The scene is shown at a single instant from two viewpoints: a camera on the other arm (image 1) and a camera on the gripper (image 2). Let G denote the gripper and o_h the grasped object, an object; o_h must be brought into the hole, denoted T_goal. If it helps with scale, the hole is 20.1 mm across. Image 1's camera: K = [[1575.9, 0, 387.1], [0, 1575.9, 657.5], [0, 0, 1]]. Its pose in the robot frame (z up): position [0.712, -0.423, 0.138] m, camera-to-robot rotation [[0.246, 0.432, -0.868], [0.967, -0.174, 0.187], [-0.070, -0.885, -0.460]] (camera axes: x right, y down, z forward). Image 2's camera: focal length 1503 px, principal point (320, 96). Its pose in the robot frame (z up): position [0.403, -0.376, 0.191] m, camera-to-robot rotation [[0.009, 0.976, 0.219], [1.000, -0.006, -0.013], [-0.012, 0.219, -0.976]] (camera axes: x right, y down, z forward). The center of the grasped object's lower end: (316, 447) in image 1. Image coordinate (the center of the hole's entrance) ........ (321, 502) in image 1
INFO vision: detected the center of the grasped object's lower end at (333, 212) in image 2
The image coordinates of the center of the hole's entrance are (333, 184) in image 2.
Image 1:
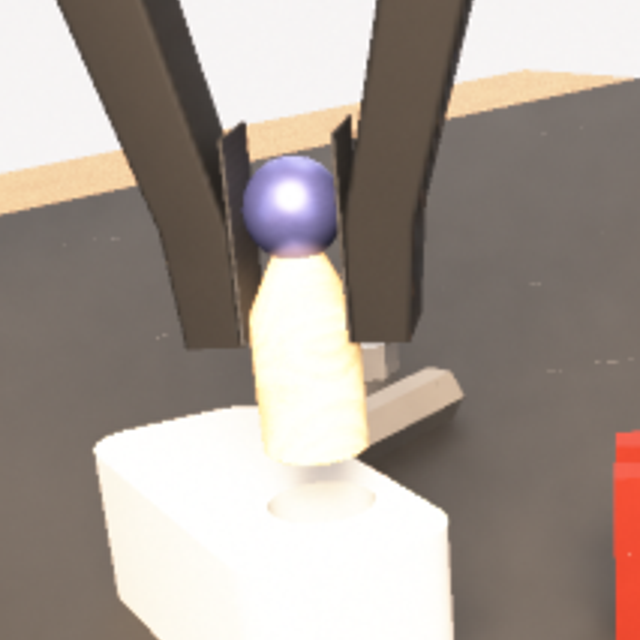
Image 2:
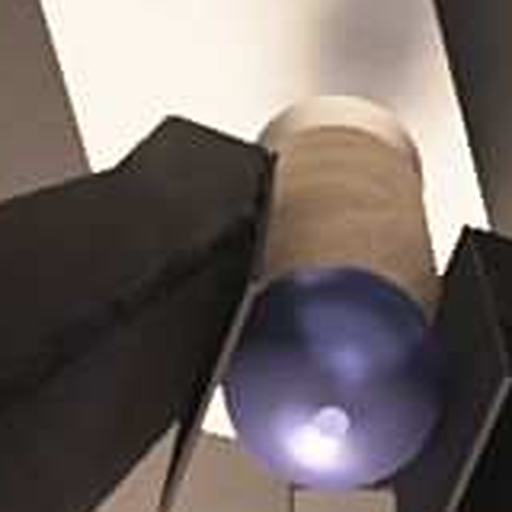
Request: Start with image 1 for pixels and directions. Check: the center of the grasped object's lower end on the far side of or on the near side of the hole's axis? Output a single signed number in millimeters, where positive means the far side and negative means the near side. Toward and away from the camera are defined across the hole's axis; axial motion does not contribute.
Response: 0.0
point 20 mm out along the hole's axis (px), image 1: (311, 396)
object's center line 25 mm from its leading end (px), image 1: (303, 309)
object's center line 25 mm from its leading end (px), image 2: (332, 297)
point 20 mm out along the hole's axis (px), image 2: (333, 241)
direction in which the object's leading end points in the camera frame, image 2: [0.01, -0.22, 0.98]
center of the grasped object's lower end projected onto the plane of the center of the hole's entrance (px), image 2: (333, 184)
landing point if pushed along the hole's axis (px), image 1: (321, 502)
